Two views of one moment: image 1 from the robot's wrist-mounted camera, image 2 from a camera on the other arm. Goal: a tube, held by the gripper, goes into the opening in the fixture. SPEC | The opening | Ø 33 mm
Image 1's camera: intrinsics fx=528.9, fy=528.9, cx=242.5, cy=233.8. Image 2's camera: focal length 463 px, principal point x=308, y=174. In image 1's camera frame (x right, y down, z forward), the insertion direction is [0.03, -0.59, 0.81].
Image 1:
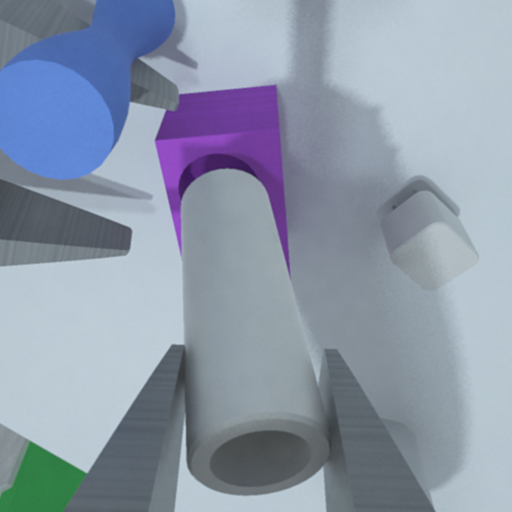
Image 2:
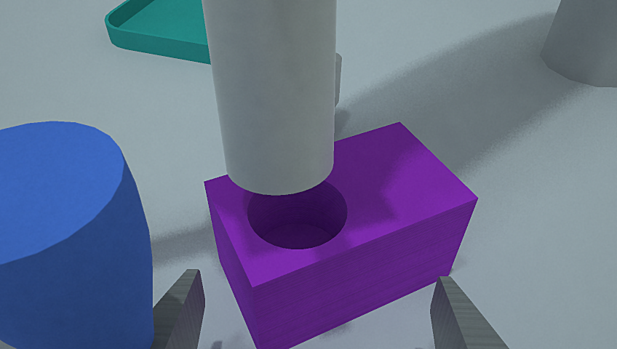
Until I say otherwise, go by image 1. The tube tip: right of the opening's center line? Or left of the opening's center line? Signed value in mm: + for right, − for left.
3.1
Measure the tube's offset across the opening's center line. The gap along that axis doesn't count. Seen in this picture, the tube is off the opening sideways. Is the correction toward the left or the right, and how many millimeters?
Toward the left, 3.1 mm
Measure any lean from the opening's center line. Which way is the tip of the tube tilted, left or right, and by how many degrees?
Left, 8 degrees
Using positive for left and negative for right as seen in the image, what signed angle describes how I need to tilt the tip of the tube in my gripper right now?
-8°
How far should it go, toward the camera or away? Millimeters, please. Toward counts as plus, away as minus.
-4.7 mm
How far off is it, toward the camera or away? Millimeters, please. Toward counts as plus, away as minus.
+4.7 mm
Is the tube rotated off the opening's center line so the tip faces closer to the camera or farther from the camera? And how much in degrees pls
0 deg
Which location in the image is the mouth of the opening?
x=219, y=190
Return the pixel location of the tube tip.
x=225, y=207
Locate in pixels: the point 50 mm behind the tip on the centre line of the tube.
x=238, y=303
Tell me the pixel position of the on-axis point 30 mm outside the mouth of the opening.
x=213, y=234
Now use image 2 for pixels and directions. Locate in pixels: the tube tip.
x=279, y=161
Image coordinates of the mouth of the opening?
x=297, y=209
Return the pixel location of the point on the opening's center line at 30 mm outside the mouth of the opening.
x=297, y=138
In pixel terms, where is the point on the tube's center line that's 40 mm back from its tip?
x=271, y=31
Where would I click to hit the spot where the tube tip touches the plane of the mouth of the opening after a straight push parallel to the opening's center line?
x=281, y=204
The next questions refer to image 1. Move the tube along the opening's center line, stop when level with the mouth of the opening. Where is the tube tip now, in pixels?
x=228, y=181
